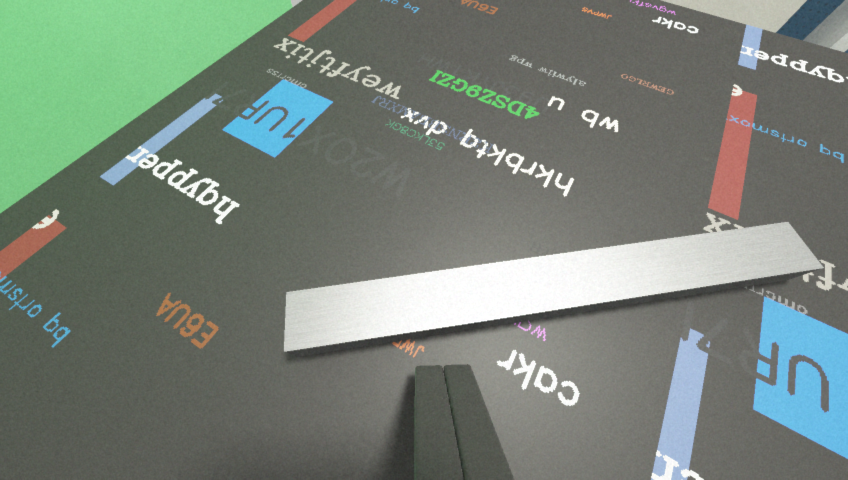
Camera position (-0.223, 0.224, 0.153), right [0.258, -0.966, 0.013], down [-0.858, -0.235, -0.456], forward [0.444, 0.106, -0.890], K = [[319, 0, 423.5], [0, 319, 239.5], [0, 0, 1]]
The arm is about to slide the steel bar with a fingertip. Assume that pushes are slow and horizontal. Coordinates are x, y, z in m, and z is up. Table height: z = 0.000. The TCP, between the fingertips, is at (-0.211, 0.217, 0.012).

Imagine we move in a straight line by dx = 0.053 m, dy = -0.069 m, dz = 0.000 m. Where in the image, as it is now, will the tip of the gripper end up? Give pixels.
(615, 296)

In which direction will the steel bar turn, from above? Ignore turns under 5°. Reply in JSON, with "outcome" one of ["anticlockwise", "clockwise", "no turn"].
{"outcome": "no turn"}
